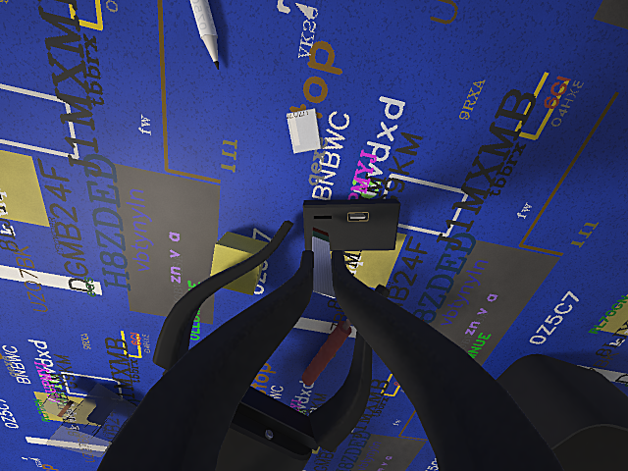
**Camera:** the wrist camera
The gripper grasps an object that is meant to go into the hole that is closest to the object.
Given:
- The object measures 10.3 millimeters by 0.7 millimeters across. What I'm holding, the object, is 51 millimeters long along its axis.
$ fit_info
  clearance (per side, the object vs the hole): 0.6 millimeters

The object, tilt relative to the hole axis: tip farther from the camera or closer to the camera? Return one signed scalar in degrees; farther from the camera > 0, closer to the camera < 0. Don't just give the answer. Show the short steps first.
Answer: If it were straight, the object would be seen about 23° from end-on
It's seen about 32° from end-on
Its back end leans 32 - 23 = 9° farther from the camera, so its tip points closer to the camera
Answer: -9

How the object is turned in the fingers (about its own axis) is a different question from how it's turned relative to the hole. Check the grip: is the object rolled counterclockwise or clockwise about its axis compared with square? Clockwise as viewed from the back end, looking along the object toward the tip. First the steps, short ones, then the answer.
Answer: Across its tip, its midline runs from [312, 227] to [327, 233]
Square in the fingers, that would run from [312, 230] to [328, 230]
So it's rolled about 27° clockwise
Answer: clockwise

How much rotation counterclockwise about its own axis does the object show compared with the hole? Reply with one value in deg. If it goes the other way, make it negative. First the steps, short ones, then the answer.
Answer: Across its tip, its midline runs from [312, 227] to [327, 233]
Matched to the hole, that would run from [312, 230] to [328, 230]
So it's rolled about 27° clockwise
Answer: -27

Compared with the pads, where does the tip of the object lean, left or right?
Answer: left

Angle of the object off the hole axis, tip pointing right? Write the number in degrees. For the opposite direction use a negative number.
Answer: -1

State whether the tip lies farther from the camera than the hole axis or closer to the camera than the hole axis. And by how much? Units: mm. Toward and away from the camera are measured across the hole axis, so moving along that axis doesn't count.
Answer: farther, 4.1 mm

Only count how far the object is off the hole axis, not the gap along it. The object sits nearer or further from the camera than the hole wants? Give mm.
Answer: Further, 4.1 mm.

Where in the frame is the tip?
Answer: [320, 230]

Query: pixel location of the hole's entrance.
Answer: [322, 217]

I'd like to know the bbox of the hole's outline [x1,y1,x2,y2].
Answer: [314, 215, 331, 219]

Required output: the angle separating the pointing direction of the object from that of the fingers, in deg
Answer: 13°

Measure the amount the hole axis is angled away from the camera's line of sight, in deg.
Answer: 20°

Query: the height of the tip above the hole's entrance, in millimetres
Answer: 11.8 mm

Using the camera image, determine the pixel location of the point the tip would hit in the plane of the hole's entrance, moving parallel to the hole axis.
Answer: [320, 223]
